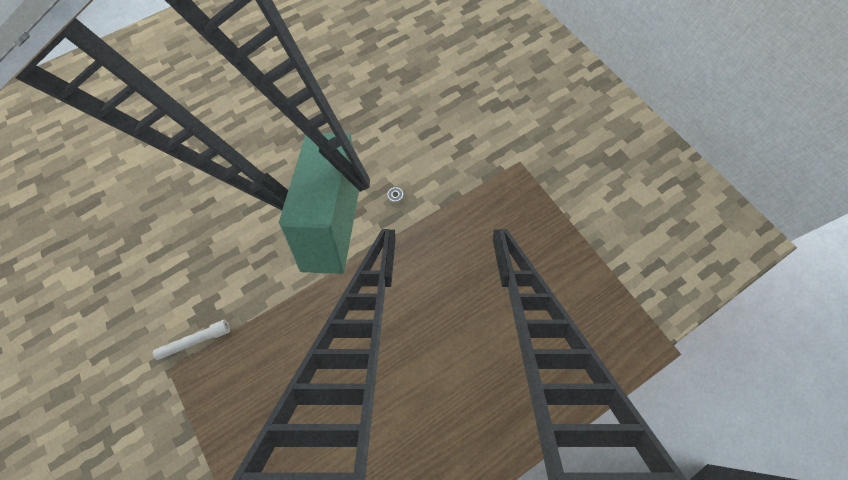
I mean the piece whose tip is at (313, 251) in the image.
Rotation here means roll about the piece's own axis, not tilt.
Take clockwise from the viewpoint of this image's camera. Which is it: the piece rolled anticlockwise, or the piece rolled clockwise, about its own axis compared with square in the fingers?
clockwise
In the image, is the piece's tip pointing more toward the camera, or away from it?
toward
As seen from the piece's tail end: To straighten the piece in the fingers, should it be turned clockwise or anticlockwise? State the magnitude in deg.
32 degrees clockwise
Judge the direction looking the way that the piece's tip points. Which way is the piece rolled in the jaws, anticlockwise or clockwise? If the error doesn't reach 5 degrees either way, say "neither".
anticlockwise
